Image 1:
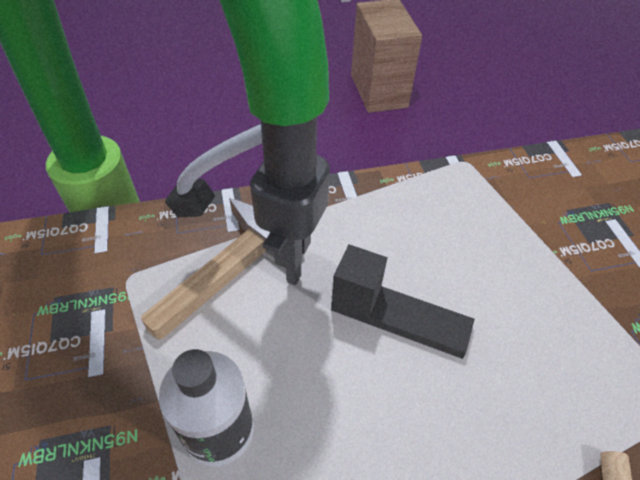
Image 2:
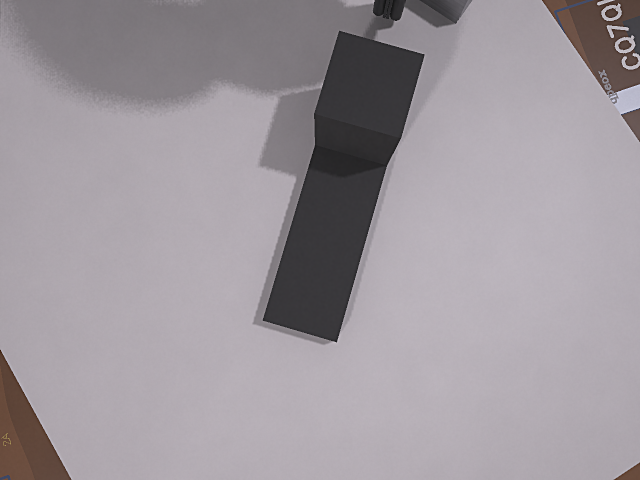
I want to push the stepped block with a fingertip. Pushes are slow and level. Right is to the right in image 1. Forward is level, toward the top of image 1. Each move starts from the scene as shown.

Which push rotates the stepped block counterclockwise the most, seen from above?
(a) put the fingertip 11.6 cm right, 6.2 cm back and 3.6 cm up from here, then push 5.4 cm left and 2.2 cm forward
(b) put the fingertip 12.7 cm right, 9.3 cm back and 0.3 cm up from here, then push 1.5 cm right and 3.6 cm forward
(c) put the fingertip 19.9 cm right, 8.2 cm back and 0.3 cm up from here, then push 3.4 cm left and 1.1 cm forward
(b)
